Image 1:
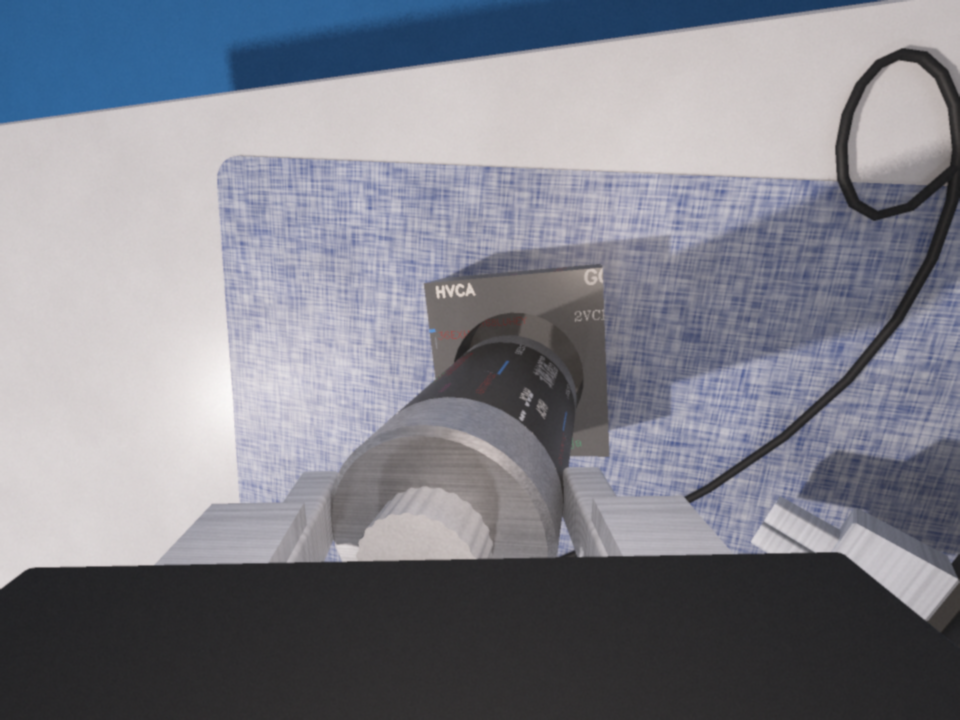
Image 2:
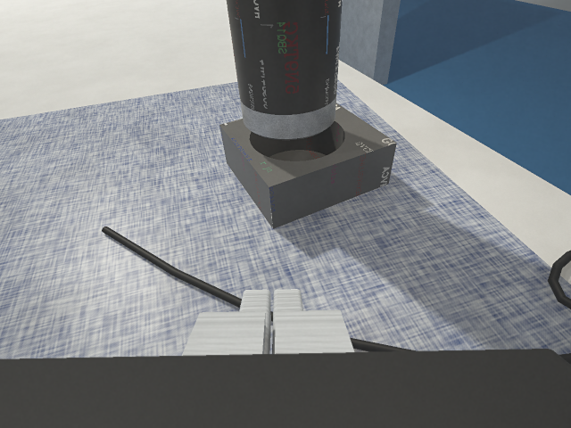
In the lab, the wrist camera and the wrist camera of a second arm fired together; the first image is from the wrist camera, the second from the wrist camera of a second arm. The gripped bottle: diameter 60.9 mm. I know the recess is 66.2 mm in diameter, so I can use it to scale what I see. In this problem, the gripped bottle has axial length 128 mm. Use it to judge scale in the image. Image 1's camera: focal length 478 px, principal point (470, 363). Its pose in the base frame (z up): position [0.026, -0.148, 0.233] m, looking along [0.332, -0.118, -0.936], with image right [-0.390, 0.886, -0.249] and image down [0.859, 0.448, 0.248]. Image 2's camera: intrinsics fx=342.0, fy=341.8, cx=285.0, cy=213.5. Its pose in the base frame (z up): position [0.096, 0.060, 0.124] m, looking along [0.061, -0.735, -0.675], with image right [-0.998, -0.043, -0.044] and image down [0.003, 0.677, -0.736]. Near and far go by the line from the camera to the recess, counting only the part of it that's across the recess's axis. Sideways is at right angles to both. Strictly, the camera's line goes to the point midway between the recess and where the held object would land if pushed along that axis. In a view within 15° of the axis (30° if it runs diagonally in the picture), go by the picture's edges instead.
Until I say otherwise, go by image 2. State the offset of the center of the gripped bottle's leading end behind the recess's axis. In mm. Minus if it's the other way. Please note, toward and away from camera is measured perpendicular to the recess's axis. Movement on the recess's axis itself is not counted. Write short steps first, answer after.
Image 2: leading end at (289, 118), recess at (296, 134)
Image 1: leading end at (511, 397), recess at (516, 378)
Let g be the gap along the axis, d the offset away from image 2's camera, and s the offset to the right in image 2
s ≈ -5.0 mm
In image 2 it looks 10.8 mm out along the axis: 0.87 g + 0.49 d + 0.01 s = 10.8
In image 1 it looks 2.7 mm across the axis (right is positive): -0.99 d - 0.1 s = 2.7
Solving: g = 13.7 mm, d = -2.2 mm
So: -2.2

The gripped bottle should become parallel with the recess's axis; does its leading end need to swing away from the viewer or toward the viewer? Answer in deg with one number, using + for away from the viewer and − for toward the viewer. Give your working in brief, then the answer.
If it were straight, the gripped bottle would be seen about 63° from end-on
It's seen about 63° from end-on
Its tail end leans 63 - 63 = 0°
So: 0
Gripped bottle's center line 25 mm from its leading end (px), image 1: (501, 415)
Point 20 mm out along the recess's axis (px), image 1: (509, 390)
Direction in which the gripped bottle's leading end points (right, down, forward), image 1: [0.25, -0.25, 0.94]
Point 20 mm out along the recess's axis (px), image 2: (296, 107)
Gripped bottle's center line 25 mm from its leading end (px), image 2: (287, 80)
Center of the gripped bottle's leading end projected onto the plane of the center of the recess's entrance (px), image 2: (289, 136)
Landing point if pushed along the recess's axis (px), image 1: (516, 388)
